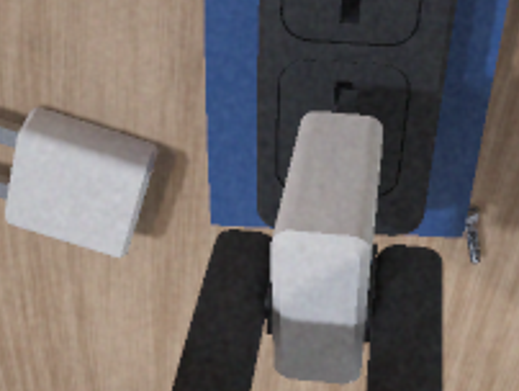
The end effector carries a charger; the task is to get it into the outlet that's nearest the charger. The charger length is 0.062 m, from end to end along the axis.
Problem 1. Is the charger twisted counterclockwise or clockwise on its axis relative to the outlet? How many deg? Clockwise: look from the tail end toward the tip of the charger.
counterclockwise, 1°
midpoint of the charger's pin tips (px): [346, 138]
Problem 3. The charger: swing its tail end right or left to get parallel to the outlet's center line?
right
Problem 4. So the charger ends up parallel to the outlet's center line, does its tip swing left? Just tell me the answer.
yes
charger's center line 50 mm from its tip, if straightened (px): [343, 277]
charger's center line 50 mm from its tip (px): [324, 276]
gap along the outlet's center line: 2.3 mm
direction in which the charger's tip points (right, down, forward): [-0.01, -0.65, 0.76]
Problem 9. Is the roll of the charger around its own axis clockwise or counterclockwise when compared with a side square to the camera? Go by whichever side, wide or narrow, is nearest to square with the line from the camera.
counterclockwise
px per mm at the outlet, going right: 4.0
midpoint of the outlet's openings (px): [340, 132]
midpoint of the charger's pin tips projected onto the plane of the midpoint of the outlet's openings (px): [346, 133]
